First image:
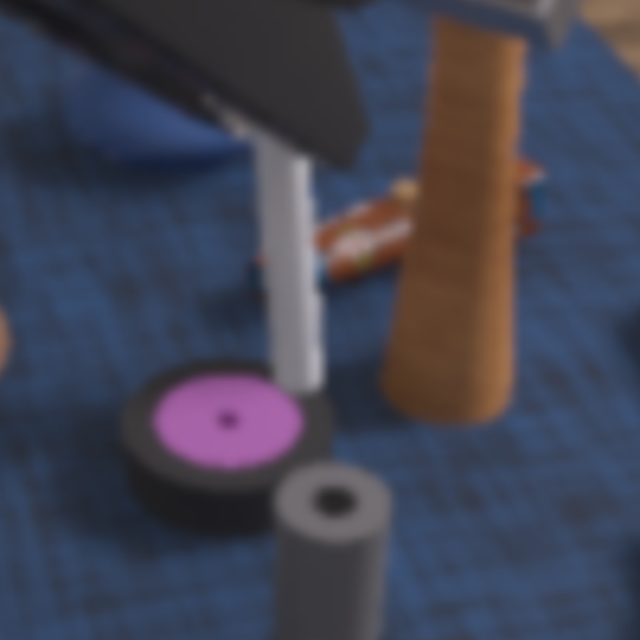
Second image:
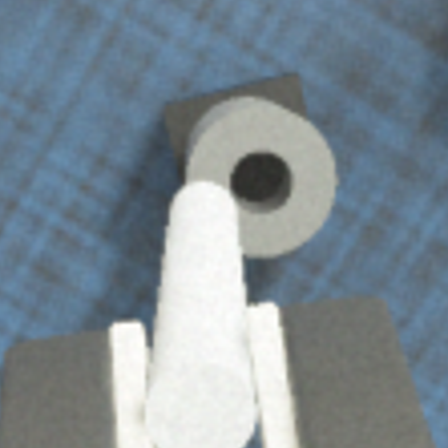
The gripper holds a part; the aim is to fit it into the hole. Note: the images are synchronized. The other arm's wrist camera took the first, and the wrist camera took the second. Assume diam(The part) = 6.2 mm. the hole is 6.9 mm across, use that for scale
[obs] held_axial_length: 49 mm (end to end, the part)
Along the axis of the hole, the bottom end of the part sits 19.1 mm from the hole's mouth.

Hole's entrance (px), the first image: (333, 501)

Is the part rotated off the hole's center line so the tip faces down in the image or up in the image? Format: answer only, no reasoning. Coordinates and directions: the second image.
Up

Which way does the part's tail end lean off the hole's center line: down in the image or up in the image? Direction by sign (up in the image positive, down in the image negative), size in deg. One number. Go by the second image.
-5.7

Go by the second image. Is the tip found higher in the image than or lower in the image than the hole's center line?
Lower

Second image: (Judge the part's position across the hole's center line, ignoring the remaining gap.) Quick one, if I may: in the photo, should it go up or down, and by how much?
Up, 1.2 mm
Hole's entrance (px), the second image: (261, 182)
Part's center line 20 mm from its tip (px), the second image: (202, 272)

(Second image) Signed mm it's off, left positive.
6.7 mm

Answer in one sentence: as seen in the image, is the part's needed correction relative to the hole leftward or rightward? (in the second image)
Its needed correction is rightward.
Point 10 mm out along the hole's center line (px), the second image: (267, 192)
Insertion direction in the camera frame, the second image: [0.00, -0.23, 0.97]
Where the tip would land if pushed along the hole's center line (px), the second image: (200, 193)
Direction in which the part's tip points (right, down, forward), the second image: [0.02, -0.33, 0.94]
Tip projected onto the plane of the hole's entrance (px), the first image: (293, 483)

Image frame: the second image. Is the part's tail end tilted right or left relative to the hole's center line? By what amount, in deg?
1.1 deg left
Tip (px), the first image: (297, 377)
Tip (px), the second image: (203, 214)

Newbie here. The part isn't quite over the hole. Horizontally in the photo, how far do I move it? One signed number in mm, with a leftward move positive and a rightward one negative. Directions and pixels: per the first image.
-5.9 mm
